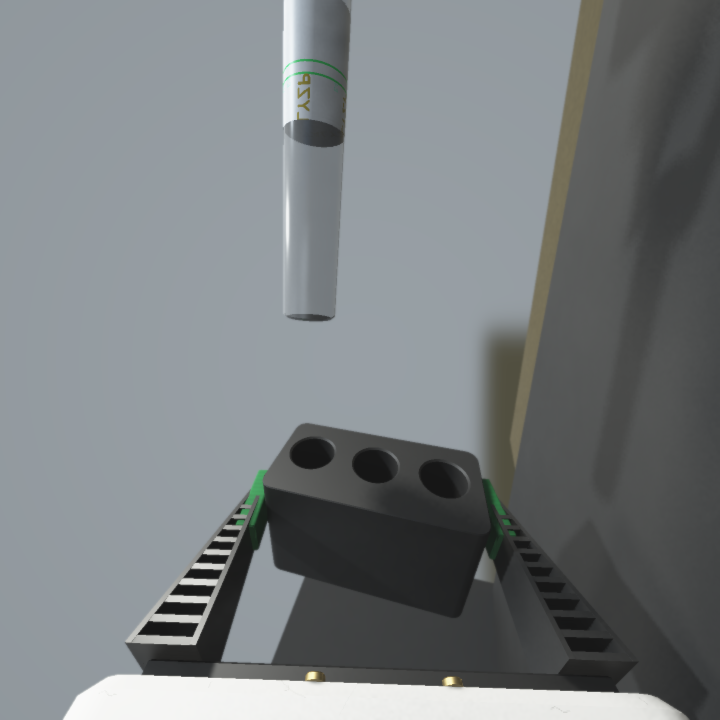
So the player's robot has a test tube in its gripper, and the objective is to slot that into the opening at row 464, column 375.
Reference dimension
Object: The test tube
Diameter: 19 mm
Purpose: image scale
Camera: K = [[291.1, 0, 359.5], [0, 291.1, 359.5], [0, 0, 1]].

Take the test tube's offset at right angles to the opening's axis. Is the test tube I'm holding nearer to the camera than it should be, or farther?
It's farther than it should be.
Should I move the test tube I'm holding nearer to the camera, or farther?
I should move it nearer.
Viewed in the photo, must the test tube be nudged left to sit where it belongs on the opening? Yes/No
No
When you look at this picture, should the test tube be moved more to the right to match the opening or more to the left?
right
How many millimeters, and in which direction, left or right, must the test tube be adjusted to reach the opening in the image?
28.4 mm, right
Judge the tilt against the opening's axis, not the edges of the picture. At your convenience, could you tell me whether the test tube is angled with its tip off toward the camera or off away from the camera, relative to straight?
Toward
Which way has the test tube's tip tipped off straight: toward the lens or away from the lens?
Toward the lens, by 8.1°.
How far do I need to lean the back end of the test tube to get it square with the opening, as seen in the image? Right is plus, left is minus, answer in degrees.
-2.3°
